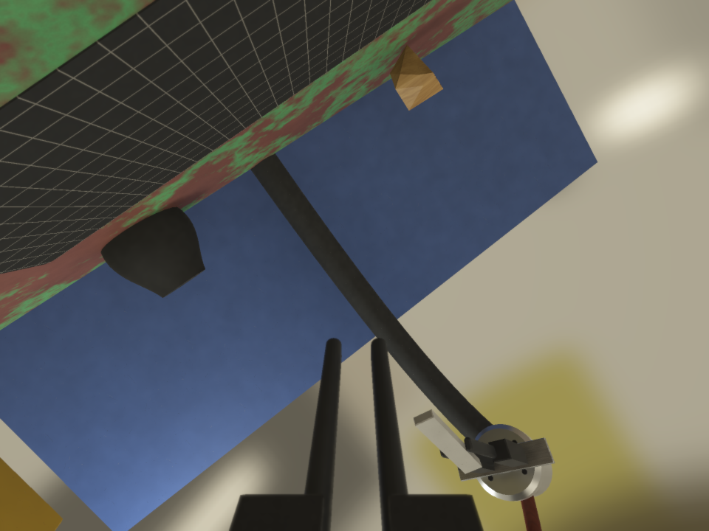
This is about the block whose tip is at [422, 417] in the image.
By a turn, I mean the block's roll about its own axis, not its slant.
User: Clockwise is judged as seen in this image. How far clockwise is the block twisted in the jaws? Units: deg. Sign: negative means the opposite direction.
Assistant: -10
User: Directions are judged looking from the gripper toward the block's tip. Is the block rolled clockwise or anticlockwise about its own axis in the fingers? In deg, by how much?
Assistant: 10° clockwise
